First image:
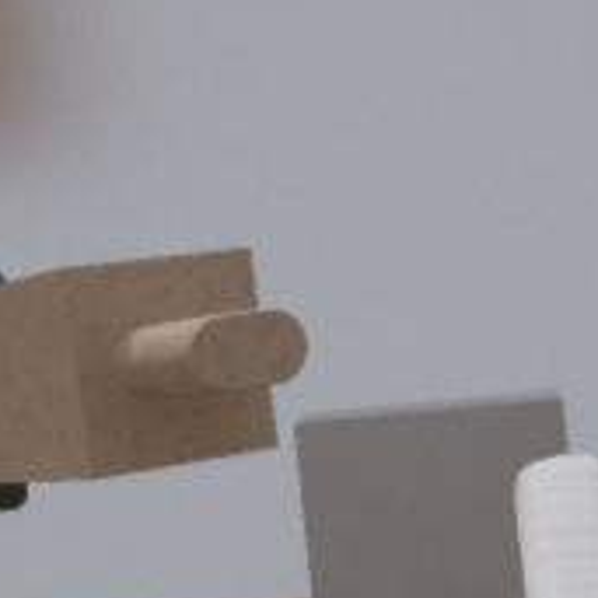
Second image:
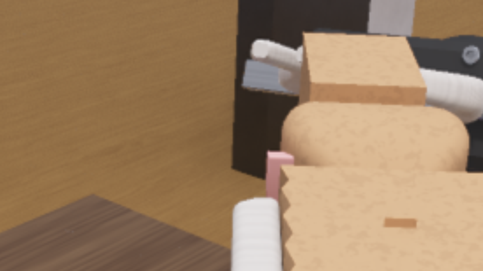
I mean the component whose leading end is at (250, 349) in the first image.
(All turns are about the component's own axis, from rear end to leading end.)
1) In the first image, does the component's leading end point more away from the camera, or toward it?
Toward

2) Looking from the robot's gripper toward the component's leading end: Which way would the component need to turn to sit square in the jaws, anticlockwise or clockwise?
Anticlockwise
